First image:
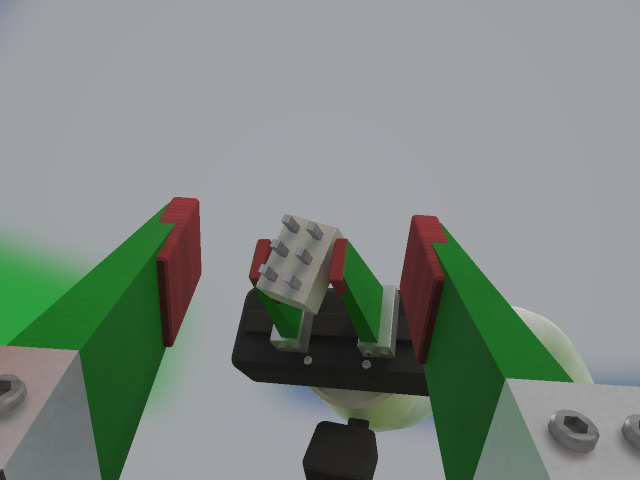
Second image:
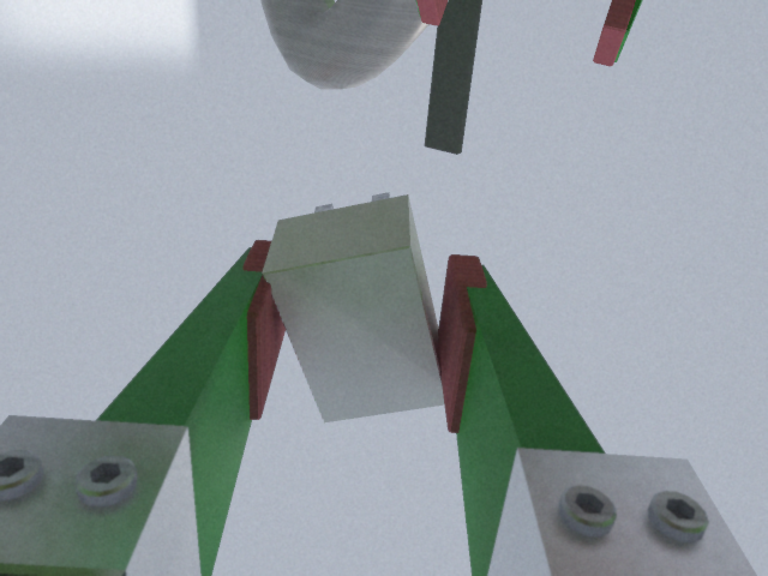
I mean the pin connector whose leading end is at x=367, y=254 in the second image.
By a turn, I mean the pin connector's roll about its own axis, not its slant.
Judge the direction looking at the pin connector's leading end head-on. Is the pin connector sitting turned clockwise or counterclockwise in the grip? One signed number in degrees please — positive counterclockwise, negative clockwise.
-17
